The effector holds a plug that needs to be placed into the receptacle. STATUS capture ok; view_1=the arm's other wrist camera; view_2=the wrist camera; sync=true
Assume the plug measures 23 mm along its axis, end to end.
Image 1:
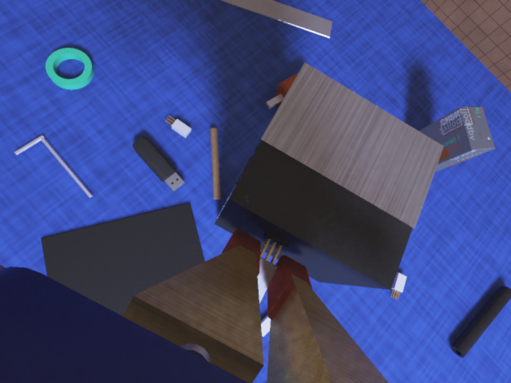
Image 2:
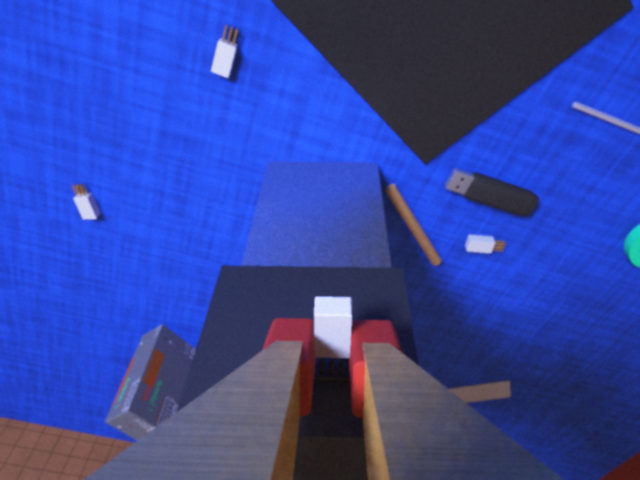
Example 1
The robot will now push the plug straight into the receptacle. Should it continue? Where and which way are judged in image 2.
Yes. It's lined up and straight, so guide it straight in.
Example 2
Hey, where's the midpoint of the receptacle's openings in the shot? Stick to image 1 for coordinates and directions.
(275, 242)
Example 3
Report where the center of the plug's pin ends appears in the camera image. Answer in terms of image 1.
(274, 242)
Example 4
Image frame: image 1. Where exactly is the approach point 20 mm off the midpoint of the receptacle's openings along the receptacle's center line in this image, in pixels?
(251, 291)
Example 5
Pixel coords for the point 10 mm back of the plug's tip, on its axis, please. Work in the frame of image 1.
(262, 266)
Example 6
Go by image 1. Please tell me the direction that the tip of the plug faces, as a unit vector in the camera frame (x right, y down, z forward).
[0.46, -0.84, 0.30]
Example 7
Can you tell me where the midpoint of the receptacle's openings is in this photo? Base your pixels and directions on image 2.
(331, 368)
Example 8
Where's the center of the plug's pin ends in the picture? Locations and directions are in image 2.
(332, 367)
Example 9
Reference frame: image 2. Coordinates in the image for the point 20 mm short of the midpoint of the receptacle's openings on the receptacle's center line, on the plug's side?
(331, 315)
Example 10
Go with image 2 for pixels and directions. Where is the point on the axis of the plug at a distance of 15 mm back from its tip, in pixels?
(332, 329)
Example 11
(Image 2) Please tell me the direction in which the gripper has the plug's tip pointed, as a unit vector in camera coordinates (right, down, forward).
[0.01, 0.79, 0.61]
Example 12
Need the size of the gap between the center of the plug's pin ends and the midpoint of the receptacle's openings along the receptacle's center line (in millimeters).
0.2 mm
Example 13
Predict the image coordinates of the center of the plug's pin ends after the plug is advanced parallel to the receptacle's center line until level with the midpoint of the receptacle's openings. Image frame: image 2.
(332, 368)
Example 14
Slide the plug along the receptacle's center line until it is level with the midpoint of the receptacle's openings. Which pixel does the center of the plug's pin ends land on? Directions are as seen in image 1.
(274, 242)
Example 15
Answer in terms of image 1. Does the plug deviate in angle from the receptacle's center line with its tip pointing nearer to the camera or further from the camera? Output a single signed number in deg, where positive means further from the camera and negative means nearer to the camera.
0
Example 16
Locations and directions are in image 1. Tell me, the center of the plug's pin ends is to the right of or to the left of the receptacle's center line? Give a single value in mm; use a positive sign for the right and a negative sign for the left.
-0.2
